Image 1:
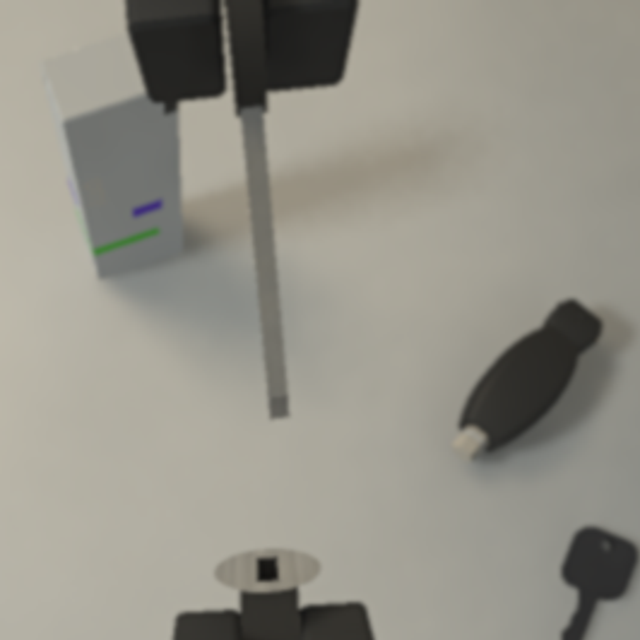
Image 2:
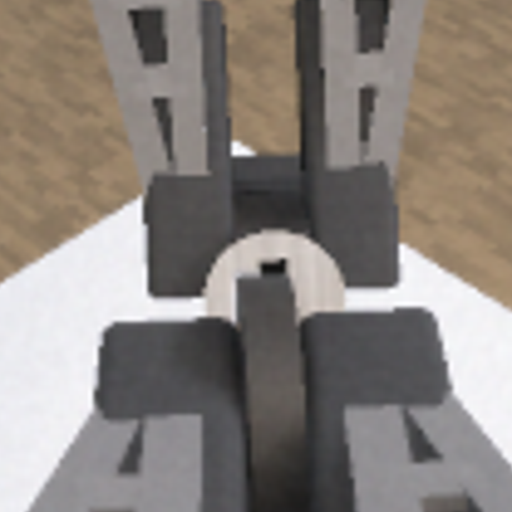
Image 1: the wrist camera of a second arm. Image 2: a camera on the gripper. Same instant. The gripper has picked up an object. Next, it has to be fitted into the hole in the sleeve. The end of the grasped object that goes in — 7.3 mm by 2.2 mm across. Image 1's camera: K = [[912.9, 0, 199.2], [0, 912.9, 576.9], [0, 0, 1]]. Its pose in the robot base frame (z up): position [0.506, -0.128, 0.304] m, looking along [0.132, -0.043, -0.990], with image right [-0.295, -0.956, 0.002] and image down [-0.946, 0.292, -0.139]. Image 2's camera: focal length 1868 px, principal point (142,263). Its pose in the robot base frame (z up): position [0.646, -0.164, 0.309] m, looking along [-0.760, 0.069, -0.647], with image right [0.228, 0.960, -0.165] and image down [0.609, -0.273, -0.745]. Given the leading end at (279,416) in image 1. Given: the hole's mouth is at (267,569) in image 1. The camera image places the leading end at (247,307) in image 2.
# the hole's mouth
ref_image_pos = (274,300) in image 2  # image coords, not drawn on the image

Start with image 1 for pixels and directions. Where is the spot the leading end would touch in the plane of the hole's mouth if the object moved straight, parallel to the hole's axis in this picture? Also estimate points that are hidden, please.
(287,579)
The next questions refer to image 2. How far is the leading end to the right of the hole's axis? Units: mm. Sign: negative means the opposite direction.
-2.6
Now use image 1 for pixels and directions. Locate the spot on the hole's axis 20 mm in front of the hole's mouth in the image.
(257,410)
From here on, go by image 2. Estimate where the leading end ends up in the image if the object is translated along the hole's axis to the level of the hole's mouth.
(247,267)
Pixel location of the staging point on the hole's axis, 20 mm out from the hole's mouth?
(278,345)
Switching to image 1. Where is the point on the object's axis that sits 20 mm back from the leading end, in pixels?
(261,226)
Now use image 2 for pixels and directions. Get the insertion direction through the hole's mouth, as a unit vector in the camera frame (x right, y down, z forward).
[0.06, -0.17, 0.98]
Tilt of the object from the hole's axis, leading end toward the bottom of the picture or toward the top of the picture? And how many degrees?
0.1° down
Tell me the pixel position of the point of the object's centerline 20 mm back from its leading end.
(258,359)
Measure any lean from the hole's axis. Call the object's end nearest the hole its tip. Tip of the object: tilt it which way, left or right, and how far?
2.2° to the right
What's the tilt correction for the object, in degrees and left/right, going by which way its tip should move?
2.2° right
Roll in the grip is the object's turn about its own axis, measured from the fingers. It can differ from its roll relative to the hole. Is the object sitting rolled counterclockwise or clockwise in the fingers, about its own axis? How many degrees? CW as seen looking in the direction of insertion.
0.0°
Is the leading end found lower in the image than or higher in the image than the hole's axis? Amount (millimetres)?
3.2 mm higher
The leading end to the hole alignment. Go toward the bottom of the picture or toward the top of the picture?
Down
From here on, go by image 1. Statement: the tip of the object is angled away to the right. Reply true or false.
true
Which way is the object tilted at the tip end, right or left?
Right
